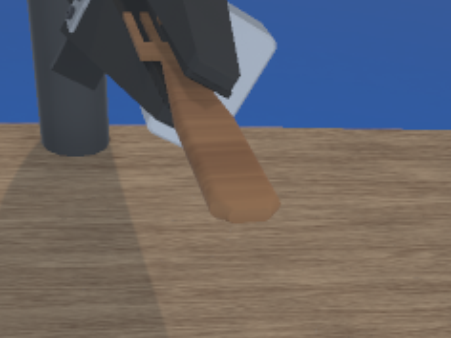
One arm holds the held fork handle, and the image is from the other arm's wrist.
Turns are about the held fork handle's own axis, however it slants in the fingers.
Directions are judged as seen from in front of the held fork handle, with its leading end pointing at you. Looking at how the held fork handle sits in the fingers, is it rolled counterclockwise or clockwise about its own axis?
Counterclockwise
